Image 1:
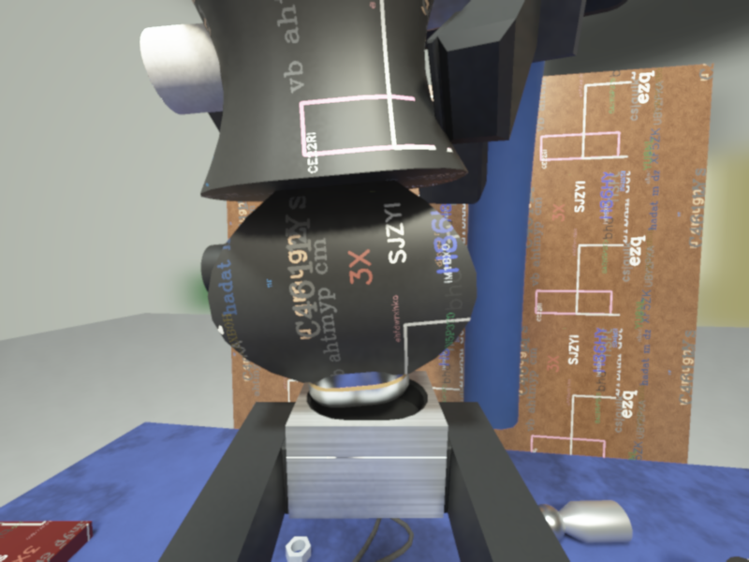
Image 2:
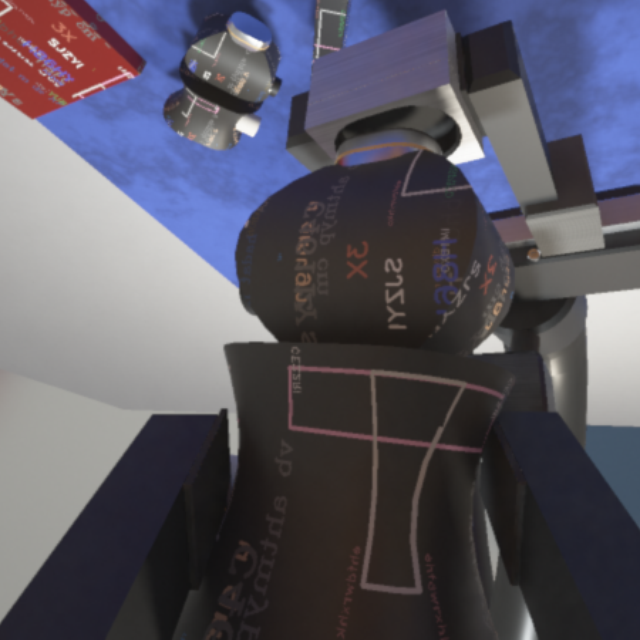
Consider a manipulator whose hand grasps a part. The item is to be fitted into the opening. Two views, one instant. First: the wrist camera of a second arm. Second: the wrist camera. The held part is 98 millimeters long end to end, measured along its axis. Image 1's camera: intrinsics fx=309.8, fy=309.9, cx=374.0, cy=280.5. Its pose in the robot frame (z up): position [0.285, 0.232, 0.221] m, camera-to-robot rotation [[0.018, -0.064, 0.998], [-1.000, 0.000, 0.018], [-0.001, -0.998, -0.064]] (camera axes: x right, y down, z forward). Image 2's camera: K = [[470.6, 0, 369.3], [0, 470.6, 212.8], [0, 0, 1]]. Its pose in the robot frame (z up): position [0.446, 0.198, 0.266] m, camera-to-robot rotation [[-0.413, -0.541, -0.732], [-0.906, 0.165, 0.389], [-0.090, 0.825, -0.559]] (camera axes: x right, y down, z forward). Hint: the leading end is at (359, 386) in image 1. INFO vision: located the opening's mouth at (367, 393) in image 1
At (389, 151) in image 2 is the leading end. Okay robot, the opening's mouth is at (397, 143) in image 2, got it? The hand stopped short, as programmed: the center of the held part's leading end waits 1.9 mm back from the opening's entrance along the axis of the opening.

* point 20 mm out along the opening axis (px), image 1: (367, 322)
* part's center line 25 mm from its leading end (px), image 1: (350, 297)
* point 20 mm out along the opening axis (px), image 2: (396, 213)
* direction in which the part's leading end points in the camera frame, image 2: [0.11, -0.90, 0.42]
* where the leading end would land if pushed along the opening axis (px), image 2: (389, 145)
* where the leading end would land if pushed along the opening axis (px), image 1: (359, 393)

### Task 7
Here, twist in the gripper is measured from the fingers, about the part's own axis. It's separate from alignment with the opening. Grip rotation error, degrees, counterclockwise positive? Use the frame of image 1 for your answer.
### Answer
+28°

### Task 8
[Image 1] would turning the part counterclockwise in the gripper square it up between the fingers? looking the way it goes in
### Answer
no

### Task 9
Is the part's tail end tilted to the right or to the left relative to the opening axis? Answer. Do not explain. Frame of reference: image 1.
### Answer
left

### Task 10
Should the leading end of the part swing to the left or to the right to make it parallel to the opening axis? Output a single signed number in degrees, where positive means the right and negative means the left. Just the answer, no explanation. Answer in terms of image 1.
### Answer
-6

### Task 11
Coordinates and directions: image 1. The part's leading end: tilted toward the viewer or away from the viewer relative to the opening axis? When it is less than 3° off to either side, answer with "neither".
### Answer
neither

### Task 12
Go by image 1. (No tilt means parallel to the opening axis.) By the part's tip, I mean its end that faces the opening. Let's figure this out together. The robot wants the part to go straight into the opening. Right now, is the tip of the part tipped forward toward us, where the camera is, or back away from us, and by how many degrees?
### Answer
Back away from us, 2 degrees.

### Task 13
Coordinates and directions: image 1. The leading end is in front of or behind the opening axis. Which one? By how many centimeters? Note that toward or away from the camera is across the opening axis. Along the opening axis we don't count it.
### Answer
0.02 cm behind
